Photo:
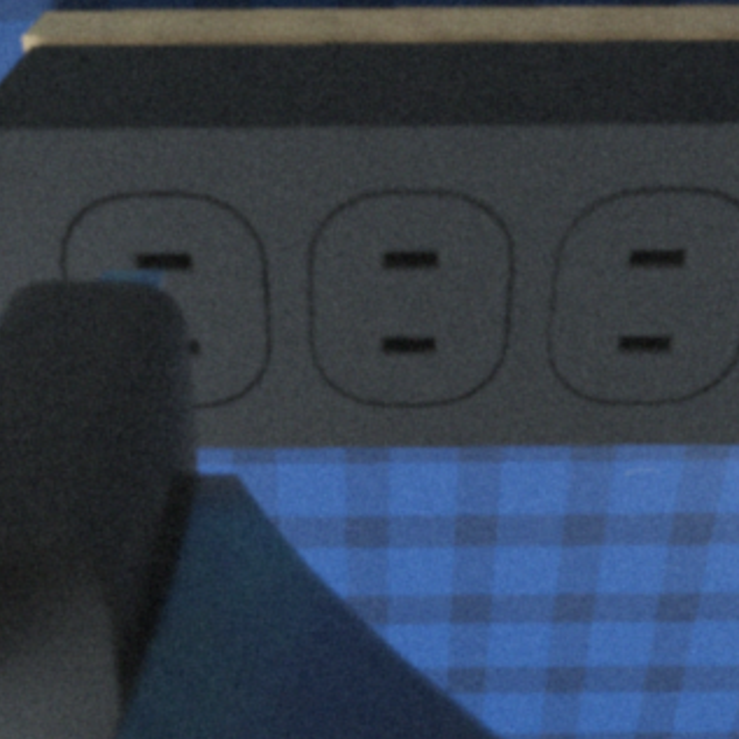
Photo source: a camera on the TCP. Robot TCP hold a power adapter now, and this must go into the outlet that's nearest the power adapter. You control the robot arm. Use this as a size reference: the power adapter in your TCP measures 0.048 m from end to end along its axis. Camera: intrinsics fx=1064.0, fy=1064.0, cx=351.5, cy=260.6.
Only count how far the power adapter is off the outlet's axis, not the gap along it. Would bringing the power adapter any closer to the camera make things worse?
Yes
